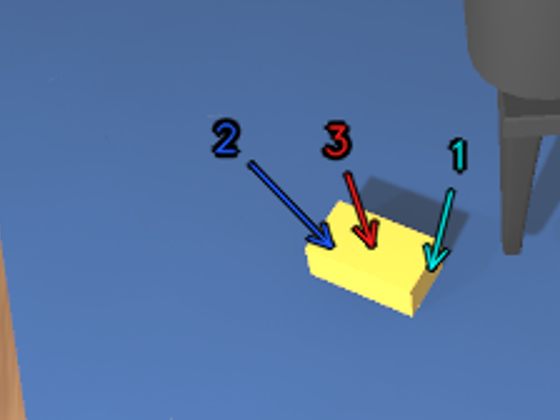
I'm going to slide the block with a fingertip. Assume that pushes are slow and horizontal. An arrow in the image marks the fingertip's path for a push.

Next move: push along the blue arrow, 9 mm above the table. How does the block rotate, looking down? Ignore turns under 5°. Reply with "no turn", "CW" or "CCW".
CCW
